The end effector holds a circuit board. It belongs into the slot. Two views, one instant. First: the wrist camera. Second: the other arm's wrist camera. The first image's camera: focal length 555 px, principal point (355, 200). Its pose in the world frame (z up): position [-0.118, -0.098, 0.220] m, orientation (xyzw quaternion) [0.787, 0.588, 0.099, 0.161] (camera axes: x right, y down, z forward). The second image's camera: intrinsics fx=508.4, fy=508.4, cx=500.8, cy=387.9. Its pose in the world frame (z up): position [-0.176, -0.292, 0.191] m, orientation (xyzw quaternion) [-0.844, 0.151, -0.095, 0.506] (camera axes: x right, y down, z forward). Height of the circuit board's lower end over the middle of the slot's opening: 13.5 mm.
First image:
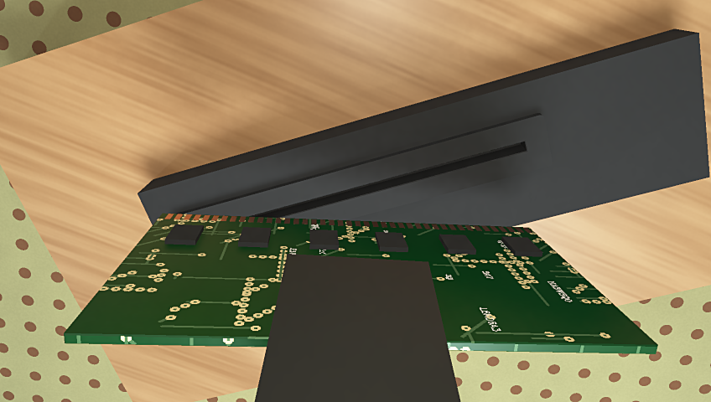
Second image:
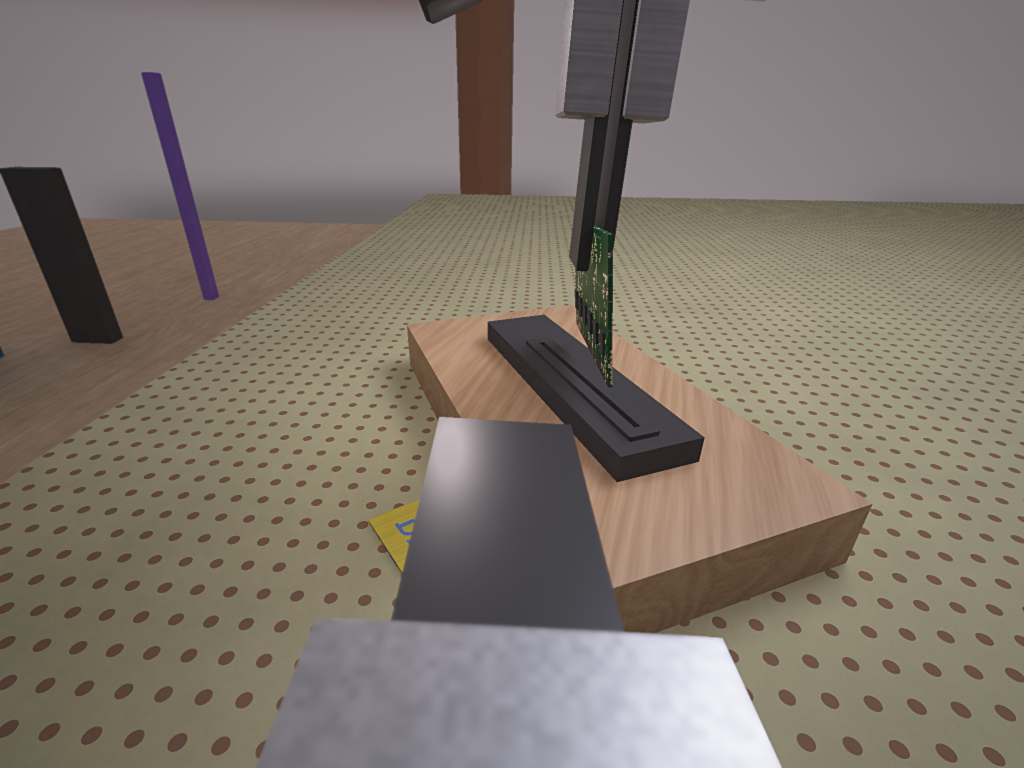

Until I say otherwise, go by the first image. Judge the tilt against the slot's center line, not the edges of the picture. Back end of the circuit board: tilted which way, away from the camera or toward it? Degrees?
Toward the camera, 5.1°
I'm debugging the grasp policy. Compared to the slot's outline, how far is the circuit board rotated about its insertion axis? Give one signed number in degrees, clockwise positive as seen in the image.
20.7°
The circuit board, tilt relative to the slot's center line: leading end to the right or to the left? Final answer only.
left
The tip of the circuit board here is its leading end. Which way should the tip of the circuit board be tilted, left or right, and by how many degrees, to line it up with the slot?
Right, 5.6 degrees
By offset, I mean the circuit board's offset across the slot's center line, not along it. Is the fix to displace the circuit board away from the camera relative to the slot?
No
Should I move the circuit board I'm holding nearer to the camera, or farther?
I should move it nearer.
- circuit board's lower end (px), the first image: (351, 223)
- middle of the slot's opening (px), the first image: (356, 192)
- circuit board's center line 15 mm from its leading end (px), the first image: (355, 247)
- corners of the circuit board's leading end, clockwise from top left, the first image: (171, 213), (520, 226), (519, 233), (172, 220)
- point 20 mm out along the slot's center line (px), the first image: (353, 224)
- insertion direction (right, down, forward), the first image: [0.03, -0.37, 0.93]
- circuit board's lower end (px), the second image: (591, 350)
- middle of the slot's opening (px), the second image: (582, 377)
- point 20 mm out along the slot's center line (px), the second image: (585, 335)
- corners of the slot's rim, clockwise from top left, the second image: (540, 343), (544, 342), (638, 424), (632, 425)
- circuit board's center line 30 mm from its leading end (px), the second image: (590, 280)
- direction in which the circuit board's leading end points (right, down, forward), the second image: [0.08, 0.92, 0.38]
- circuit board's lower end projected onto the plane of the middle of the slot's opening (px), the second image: (588, 378)
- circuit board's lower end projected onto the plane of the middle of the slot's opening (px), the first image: (353, 201)
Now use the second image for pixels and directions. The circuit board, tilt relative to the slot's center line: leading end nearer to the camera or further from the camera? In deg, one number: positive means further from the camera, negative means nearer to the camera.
-4.7
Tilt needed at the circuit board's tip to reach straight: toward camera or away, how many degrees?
Away, 4.7°
